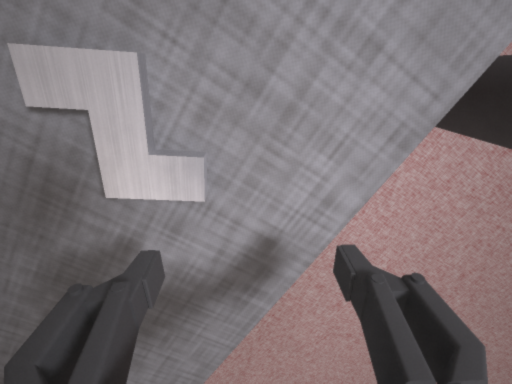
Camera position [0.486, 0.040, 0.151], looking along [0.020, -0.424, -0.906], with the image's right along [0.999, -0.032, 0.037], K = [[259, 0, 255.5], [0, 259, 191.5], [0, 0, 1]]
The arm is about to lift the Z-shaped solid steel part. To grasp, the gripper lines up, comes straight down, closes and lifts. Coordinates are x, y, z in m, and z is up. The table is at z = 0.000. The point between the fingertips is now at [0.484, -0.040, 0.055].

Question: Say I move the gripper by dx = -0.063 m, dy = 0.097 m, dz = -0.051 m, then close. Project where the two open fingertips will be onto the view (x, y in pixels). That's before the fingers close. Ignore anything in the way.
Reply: [22, 37] and [191, 36]

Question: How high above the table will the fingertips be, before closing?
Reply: 0.004 m

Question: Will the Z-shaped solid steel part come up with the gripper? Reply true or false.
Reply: false
